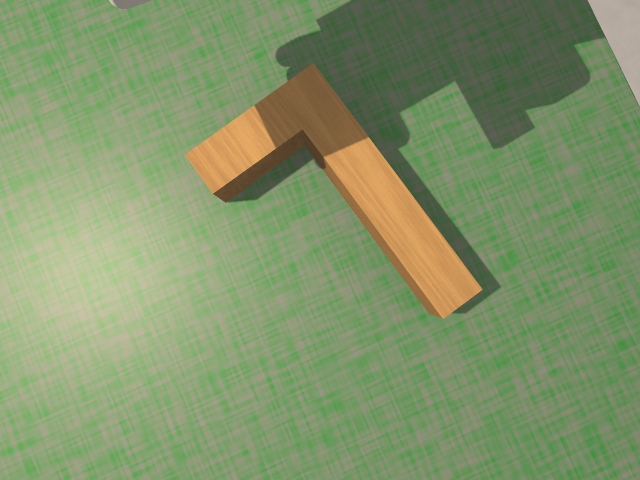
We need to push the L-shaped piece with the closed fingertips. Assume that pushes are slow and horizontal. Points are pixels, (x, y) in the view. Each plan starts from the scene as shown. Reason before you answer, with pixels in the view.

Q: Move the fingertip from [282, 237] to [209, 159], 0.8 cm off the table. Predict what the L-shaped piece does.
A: Center of mass: [338, 181]
Looking along the push, its line passes 4.4 cm left of the center of mass.
Pushing on the left turns it clockwise.
Answer: It slides, and turns clockwise by about 15° (seen from above).

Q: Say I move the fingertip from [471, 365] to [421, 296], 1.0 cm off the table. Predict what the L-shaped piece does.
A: Center of mass: [338, 181]
The line of the push goes through the center of mass.
That leaves almost no lever to turn it.
Answer: It slides along with almost no turn.

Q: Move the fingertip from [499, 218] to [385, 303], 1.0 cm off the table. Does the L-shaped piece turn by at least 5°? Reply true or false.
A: Center of mass: [338, 181]
Looking along the push, its line passes 6.9 cm left of the center of mass.
Pushing on the left turns it clockwise.
Answer: true

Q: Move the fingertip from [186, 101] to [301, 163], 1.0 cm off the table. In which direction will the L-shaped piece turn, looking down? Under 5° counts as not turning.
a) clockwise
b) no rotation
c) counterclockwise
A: Center of mass: [338, 181]
The line of the push goes through the center of mass.
That leaves almost no lever to turn it.
Answer: b

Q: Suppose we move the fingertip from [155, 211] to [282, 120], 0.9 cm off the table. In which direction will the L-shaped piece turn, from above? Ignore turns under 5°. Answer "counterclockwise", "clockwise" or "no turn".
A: Center of mass: [338, 181]
Looking along the push, its line passes 4.8 cm left of the center of mass.
Pushing on the left turns it clockwise.
Answer: clockwise
